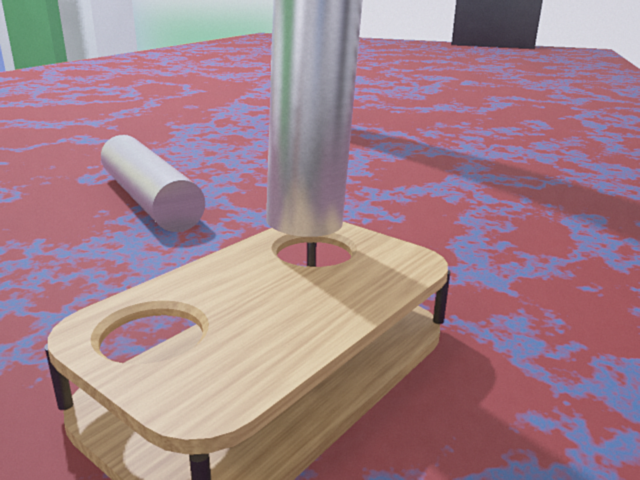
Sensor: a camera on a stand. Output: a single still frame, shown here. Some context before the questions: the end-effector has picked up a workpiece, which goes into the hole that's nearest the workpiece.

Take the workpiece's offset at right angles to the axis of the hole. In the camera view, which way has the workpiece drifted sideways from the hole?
To the left

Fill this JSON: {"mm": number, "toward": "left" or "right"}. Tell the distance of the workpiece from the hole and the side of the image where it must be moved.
{"mm": 4, "toward": "right"}

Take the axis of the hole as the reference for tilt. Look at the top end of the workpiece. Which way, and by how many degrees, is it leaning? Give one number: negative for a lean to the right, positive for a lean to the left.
-3°
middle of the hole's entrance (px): (314, 247)
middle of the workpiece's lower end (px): (304, 221)
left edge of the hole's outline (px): (276, 247)
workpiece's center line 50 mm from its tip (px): (311, 99)
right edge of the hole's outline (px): (352, 247)
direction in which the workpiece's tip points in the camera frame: [-0.07, 0.92, 0.40]

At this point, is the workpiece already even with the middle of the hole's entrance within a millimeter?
no
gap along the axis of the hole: 11 mm
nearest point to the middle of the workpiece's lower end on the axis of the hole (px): (314, 223)
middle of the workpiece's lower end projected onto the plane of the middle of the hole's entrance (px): (304, 245)
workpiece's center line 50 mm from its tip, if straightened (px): (305, 99)
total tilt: 3 degrees
